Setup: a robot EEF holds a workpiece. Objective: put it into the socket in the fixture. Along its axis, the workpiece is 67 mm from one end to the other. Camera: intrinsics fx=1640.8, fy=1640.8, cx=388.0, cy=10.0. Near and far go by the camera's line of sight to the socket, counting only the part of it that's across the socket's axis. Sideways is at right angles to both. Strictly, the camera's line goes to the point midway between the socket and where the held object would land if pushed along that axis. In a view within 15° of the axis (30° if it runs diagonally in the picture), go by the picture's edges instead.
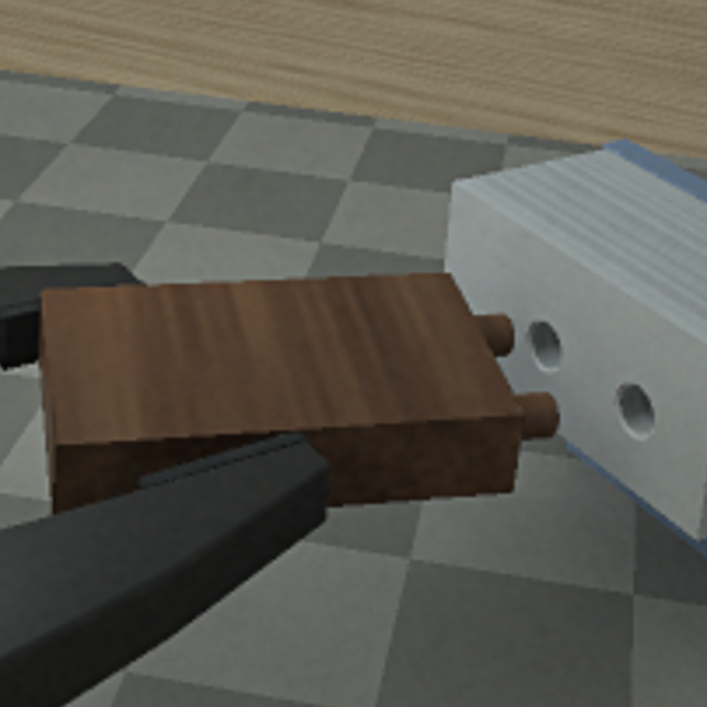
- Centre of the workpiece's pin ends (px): (530, 373)
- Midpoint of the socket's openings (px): (587, 377)
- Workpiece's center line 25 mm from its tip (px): (359, 383)
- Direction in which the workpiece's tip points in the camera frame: [0.97, 0.00, 0.26]
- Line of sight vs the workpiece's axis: 71°
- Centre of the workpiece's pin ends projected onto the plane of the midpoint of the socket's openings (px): (568, 361)
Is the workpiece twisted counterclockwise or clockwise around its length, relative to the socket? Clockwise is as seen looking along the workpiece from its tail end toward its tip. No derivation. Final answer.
Clockwise
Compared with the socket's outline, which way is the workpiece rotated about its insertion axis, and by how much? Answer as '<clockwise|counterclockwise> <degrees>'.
clockwise 4
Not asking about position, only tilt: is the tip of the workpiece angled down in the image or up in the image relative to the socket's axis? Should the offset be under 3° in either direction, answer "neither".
Down
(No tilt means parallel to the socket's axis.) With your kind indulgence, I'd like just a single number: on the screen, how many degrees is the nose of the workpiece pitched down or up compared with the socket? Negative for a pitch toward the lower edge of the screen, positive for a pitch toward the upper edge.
-12°
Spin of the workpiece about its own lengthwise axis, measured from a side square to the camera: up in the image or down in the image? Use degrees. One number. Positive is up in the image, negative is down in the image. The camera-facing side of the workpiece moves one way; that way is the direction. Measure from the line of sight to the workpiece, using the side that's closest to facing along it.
-36
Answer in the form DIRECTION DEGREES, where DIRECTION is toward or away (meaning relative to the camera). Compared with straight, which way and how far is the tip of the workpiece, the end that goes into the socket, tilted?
toward 15
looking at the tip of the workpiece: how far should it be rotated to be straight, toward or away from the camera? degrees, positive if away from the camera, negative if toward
+15°
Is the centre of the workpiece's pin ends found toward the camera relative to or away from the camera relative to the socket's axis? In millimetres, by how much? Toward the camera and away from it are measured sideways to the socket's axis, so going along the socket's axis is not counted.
3 mm away
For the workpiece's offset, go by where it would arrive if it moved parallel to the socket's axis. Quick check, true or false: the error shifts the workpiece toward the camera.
False
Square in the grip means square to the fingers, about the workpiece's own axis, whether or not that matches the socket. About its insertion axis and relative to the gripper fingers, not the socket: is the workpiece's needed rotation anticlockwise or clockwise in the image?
anticlockwise
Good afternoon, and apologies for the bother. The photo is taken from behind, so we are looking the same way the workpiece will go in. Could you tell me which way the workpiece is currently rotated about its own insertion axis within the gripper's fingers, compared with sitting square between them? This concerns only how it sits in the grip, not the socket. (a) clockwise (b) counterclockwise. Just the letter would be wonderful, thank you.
a
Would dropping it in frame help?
Yes
